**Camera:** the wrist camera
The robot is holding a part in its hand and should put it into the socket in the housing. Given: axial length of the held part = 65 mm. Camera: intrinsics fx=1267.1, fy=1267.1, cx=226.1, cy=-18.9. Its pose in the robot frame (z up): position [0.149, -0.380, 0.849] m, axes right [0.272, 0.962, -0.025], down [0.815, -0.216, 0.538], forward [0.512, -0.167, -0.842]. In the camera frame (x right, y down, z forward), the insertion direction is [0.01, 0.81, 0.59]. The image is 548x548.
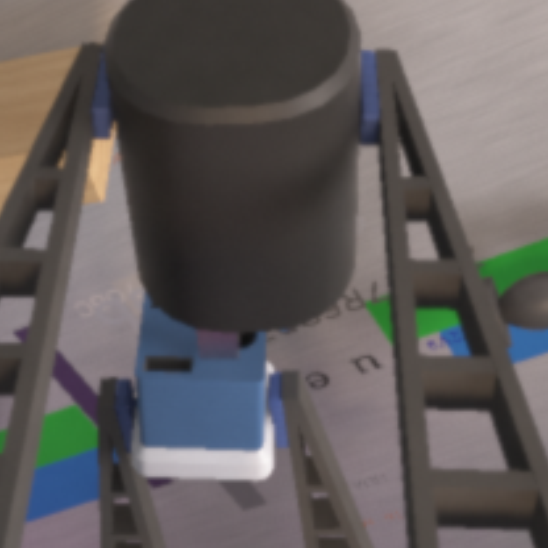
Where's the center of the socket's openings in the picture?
[202, 333]

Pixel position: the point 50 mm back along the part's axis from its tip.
[236, 111]

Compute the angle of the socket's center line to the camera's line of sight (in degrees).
38°

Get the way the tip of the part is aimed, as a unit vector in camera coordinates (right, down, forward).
[0.05, 0.76, 0.65]

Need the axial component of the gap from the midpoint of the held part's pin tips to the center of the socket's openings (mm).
2 mm

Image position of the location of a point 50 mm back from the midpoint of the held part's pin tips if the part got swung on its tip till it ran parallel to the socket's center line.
[252, 92]

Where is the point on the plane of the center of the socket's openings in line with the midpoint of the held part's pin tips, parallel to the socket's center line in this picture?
[251, 329]

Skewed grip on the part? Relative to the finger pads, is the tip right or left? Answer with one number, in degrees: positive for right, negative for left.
+2

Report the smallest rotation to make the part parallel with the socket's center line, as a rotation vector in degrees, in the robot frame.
[-1, -4, -2]

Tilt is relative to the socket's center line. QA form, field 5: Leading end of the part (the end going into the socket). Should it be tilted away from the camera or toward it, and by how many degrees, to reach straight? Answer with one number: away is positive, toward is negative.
-4°

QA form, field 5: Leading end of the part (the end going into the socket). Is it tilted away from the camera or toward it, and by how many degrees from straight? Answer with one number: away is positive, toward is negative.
4°

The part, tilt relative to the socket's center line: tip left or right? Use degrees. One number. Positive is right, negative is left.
+3

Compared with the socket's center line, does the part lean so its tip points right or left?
Right

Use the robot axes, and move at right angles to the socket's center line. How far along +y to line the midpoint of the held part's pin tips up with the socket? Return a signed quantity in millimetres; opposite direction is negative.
-8
